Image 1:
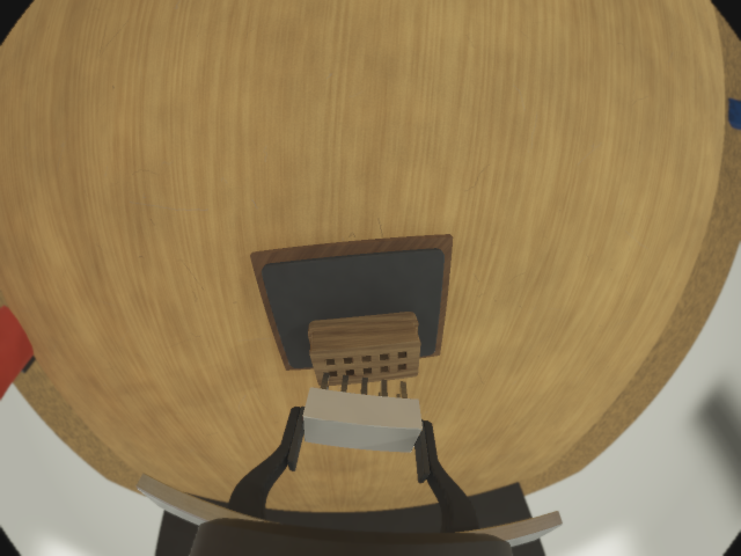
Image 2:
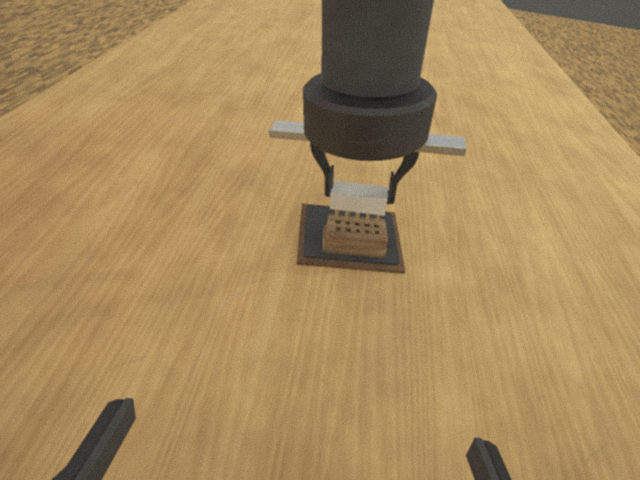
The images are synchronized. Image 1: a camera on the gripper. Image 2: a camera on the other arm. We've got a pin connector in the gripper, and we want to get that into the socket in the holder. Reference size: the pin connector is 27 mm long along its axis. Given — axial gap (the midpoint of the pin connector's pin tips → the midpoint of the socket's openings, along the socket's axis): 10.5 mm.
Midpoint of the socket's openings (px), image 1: (366, 365)
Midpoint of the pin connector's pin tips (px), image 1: (363, 385)
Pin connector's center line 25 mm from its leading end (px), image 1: (360, 434)
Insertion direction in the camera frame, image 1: [-0.09, -0.50, 0.86]
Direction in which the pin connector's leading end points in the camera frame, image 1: [0.02, -0.43, 0.90]
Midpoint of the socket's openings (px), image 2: (357, 227)
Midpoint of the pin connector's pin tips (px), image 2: (357, 218)
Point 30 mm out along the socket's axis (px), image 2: (365, 198)
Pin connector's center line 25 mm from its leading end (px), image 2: (359, 191)
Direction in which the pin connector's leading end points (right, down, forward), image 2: [0.00, 0.75, 0.66]
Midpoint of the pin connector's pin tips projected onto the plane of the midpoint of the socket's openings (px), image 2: (354, 227)
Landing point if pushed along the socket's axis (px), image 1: (362, 368)
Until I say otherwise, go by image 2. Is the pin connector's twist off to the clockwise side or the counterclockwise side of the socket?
clockwise
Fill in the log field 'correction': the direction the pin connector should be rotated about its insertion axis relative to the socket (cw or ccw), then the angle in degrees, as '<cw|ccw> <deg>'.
ccw 11
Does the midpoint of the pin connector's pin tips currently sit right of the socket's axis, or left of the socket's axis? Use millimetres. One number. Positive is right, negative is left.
-2
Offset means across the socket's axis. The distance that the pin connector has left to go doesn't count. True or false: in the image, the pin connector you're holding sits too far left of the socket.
True
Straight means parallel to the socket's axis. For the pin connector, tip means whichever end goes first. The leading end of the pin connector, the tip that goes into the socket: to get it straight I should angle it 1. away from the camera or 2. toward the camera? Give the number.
1
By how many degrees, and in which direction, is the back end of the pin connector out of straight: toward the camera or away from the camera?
4°, away from the camera
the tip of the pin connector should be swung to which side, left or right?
left
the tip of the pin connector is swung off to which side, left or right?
right
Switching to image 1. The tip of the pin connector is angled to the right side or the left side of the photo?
It is angled to the right side.
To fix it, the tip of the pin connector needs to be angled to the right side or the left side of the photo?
It needs to be angled to the left side.
